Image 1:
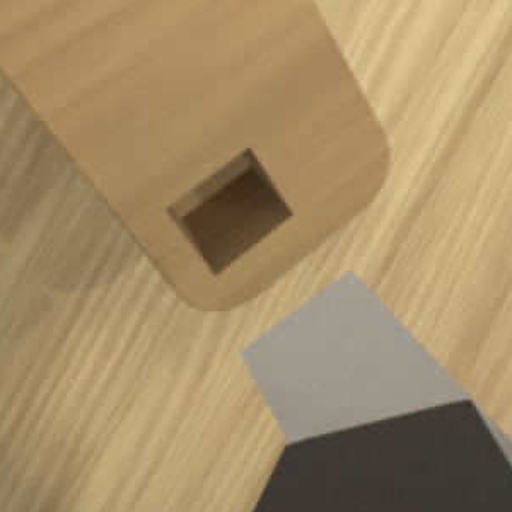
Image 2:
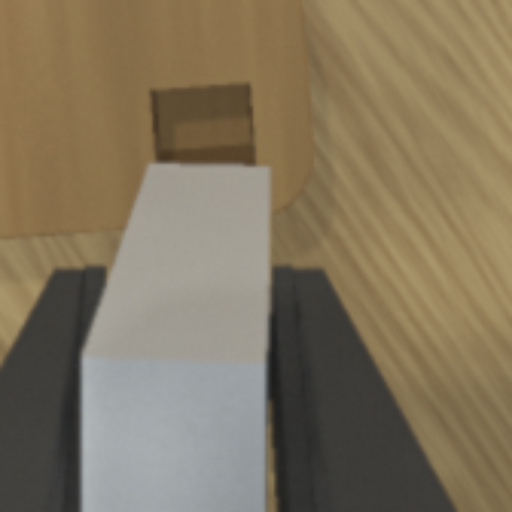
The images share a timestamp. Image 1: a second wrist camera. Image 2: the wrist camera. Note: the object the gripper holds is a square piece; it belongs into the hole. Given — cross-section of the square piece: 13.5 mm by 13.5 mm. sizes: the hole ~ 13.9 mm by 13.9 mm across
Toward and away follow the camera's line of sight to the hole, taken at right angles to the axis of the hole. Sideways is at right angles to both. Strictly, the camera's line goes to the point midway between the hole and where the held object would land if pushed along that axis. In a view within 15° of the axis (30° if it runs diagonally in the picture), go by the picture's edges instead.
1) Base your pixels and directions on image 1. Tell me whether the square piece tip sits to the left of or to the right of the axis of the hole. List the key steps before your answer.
Tip at (323, 356), hole at (232, 212)
Gap along the axis ≈ 30.8 mm
Pushed straight in, it lands at (226, 217)
Its miss has a component of 7.8 px to the left
Scale that way ≈ 7.43 px/mm
Offset = 7.8 / 7.43 = 1.0 mm
So: Left

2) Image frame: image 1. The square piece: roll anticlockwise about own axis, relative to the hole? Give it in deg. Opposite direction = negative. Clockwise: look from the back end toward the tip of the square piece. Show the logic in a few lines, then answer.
Across its tip, its midline runs from (268, 398) to (375, 315)
Matched to the hole, that would run from (270, 402) to (373, 312)
So it's rolled about 4° clockwise
So: -4
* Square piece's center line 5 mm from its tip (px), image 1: (344, 385)
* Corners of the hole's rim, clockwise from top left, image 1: (164, 209), (249, 146), (293, 214), (215, 276)
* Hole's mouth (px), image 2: (203, 136)
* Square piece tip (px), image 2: (209, 224)
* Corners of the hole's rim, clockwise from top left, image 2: (149, 90), (250, 82), (258, 181), (157, 189)
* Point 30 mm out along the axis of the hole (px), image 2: (207, 213)
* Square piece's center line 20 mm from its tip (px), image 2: (197, 301)
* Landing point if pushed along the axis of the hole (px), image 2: (205, 143)
